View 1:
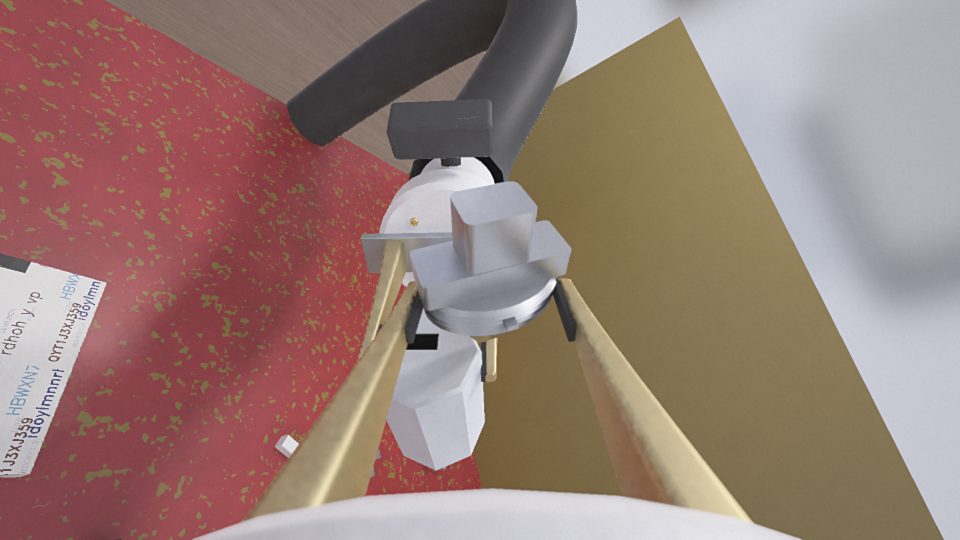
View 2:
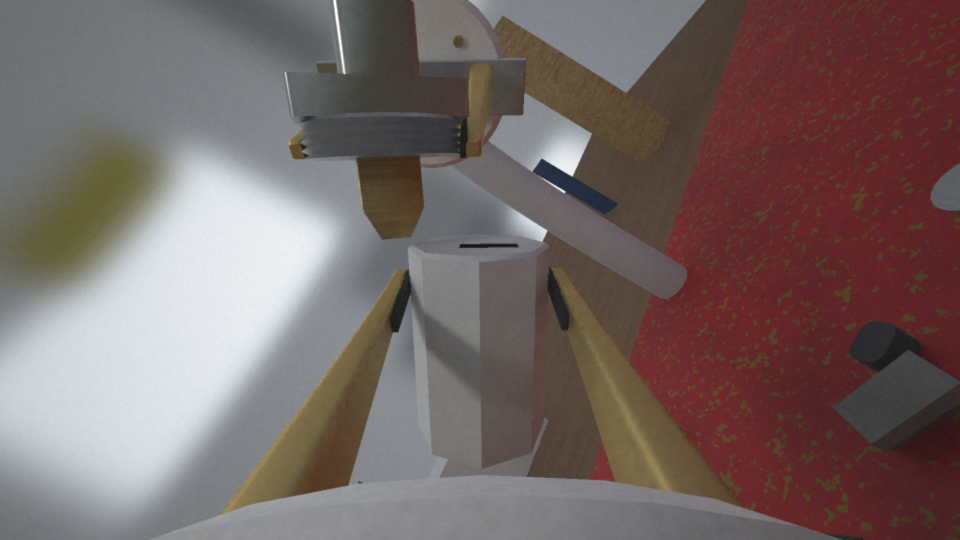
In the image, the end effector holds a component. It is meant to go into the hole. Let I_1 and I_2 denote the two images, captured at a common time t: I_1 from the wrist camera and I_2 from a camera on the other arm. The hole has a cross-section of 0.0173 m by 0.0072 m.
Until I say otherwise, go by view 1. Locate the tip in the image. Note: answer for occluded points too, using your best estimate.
(488, 336)

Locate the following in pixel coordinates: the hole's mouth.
(415, 341)

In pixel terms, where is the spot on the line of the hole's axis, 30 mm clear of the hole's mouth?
(400, 287)

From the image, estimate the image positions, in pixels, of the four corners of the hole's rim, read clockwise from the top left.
(393, 334), (439, 333), (437, 349), (390, 350)

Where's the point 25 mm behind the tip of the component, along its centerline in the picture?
(489, 289)

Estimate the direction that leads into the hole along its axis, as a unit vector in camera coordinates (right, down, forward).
[0.03, 0.69, 0.72]

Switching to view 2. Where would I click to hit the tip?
(396, 237)

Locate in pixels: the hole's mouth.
(488, 245)

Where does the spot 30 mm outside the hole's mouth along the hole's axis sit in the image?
(488, 138)

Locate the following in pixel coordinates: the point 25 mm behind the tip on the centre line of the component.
(386, 147)

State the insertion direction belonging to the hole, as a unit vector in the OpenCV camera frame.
[0.01, 0.97, 0.25]

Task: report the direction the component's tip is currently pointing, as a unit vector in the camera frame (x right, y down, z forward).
[0.05, 0.96, 0.27]

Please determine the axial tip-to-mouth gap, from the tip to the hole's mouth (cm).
0.28

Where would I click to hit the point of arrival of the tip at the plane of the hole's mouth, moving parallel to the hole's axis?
(396, 246)

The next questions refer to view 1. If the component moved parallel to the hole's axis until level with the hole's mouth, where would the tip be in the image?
(488, 340)

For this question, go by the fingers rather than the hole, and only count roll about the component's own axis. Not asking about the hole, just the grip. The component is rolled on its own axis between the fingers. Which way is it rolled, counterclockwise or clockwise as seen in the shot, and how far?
Counterclockwise, 21°

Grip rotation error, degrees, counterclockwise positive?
+21°

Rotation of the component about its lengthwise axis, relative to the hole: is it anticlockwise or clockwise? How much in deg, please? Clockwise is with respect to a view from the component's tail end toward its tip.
21 deg anticlockwise

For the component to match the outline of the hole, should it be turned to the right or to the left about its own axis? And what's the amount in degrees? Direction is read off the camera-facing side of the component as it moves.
21 deg left

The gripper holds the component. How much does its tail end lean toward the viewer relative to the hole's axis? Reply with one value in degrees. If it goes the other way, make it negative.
-1

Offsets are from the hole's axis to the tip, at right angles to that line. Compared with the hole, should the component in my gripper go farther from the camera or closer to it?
It should go farther from the camera.

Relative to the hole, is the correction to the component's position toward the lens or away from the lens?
Away from the lens

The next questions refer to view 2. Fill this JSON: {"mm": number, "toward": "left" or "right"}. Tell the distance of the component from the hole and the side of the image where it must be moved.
{"mm": 27.1, "toward": "right"}

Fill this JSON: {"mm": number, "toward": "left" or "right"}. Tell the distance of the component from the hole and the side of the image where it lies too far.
{"mm": 27.1, "toward": "left"}
